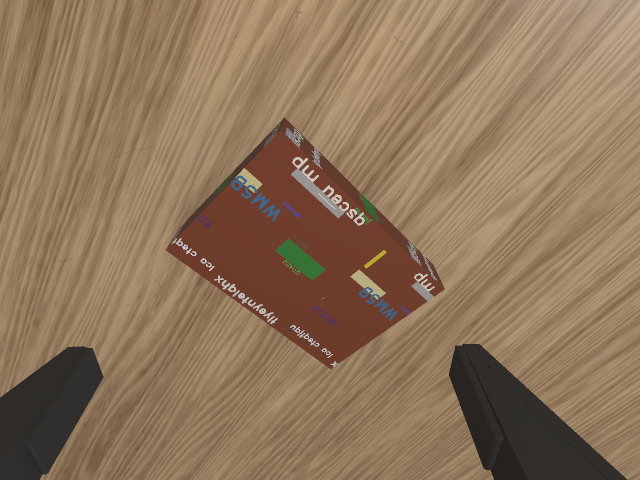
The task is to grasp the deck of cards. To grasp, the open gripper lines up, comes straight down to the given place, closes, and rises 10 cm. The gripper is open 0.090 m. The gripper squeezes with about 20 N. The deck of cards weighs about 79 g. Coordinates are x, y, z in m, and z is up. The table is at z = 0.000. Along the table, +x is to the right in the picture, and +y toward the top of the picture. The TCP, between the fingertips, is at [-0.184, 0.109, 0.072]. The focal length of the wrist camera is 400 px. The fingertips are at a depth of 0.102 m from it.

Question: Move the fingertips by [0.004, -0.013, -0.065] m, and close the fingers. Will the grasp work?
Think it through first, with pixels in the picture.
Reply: Open fingertips: [190, 265] and [408, 264]
Their height above the table: 0.007 m
Way in: a finger hits the deck of cards at [413, 288].
Answer: No.

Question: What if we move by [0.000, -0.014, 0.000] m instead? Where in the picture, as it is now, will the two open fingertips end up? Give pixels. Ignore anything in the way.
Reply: [113, 398] and [443, 395]
